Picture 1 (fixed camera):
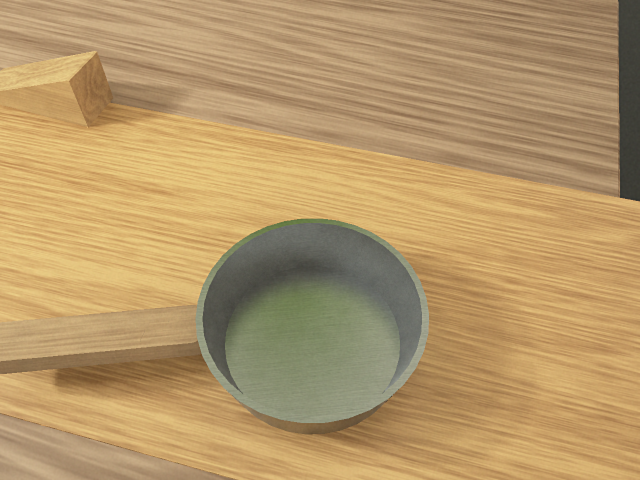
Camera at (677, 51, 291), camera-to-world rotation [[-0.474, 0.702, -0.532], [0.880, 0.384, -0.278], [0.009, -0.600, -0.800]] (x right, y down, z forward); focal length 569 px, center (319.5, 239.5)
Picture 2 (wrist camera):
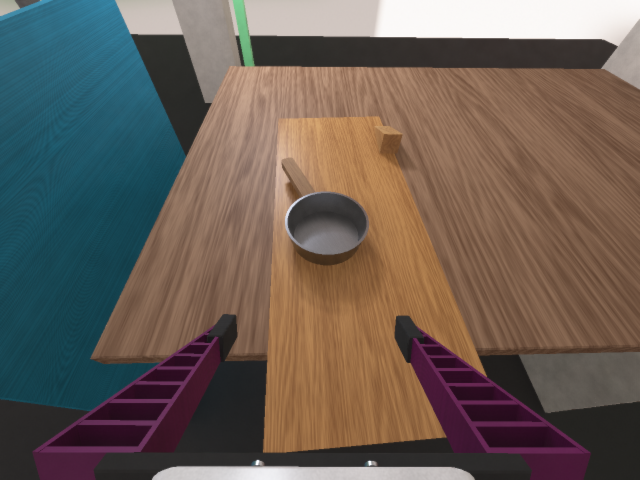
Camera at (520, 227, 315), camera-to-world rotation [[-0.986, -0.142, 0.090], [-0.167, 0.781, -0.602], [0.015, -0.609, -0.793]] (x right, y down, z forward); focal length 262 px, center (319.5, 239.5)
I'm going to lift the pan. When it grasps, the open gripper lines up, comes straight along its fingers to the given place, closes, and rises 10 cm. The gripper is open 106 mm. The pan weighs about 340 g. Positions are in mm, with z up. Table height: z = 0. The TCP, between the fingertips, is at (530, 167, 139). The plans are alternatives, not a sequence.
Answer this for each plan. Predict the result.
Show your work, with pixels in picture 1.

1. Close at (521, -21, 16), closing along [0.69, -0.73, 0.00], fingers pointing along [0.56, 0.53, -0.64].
Open fingertips: (242, 310) and (421, 270)
Their height above the table: 16 mm
Way in: a finger hits the pan at (228, 252).
Answer: A finger hits the pan on the way in.

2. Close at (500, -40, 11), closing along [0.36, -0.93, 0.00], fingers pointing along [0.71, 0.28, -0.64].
Open fingertips: (235, 245) and (410, 264)
Their height above the table: 11 mm
Way in: clear.
The fingers overlap it by 12 mm from their tips.
They only catch its edge, so the first finger pushes it aside.
Answer: A finger catches its edge, and pushes it aside.
